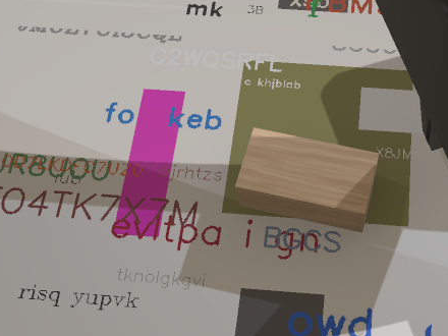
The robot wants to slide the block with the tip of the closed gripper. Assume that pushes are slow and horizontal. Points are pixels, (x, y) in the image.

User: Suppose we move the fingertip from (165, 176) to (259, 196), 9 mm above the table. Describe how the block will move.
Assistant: It slides, and turns counterclockwise by about 10° (seen from above).
